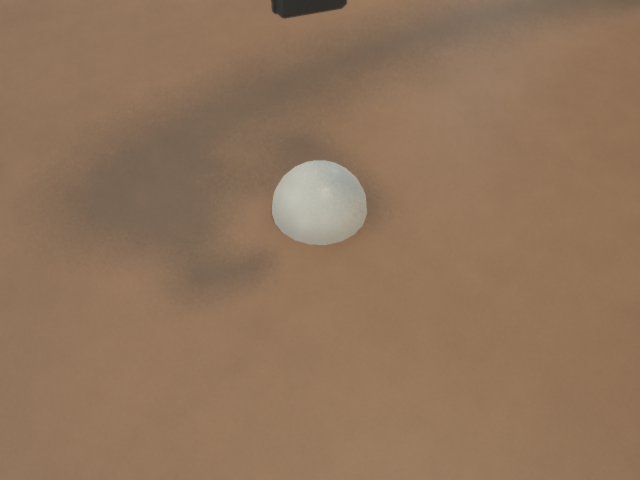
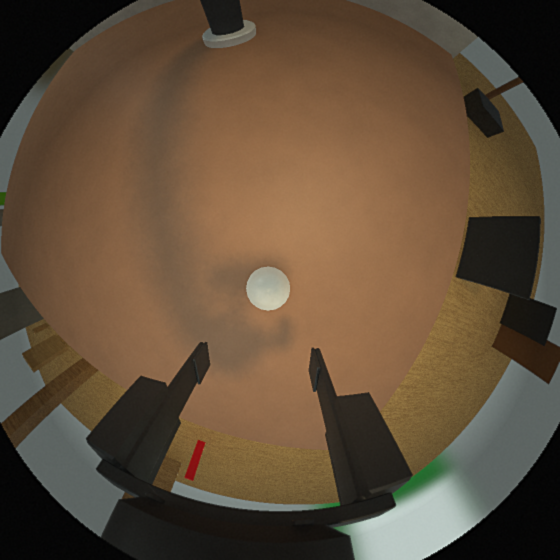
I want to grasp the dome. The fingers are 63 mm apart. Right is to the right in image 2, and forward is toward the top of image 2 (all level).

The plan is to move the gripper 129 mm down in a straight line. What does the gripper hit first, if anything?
The table
